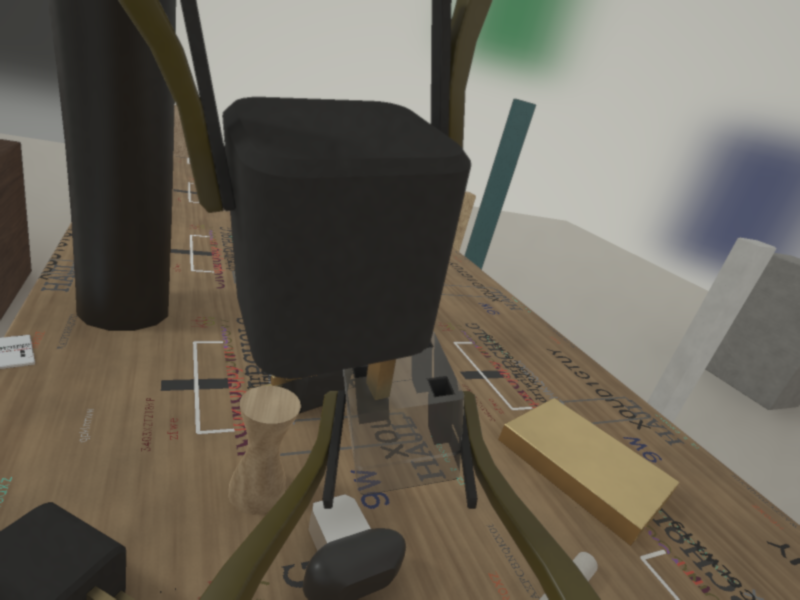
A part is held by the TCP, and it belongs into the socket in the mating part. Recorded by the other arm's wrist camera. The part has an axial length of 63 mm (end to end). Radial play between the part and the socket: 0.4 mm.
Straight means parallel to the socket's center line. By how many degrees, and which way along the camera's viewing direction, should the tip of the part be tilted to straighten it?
9° toward the camera
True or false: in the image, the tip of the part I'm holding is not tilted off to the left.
False
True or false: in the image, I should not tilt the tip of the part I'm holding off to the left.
True
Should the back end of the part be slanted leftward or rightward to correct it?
It should be slanted leftward.
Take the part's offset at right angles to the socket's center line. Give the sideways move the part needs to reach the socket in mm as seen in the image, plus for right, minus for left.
+18 mm
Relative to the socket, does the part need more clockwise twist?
Yes.
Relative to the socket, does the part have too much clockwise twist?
No.
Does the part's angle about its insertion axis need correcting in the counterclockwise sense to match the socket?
No.
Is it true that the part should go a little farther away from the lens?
Yes
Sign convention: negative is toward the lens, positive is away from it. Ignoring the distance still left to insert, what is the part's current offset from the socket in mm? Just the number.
-4
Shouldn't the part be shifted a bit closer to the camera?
No
